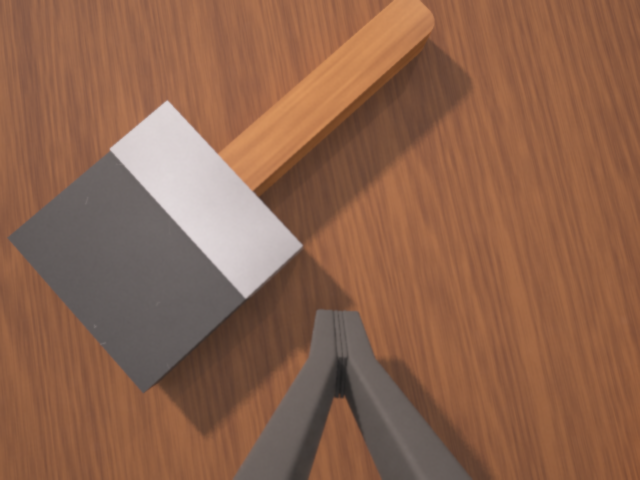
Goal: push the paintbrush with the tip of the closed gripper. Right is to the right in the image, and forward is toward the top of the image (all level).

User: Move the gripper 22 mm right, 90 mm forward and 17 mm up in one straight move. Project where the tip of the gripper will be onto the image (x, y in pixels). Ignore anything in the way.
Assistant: (407, 54)

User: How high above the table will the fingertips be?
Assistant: 25 mm

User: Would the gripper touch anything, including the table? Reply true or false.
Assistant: false
